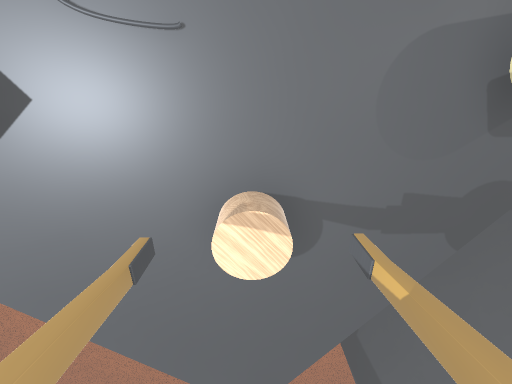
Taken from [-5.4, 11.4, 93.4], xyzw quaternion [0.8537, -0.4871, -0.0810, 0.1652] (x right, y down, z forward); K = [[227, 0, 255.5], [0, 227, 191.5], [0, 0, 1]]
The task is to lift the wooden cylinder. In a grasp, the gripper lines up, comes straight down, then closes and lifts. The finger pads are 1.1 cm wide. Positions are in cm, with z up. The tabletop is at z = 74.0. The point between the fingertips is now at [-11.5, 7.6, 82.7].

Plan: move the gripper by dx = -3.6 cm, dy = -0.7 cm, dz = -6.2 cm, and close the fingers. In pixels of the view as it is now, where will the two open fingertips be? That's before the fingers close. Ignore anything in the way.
[174, 238] and [300, 235]

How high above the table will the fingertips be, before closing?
2.5 cm

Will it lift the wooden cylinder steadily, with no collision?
Yes

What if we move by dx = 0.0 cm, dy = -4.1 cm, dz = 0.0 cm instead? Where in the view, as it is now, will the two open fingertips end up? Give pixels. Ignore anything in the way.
[220, 275] and [403, 271]

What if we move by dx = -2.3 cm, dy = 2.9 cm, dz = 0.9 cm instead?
[76, 264] and [286, 260]
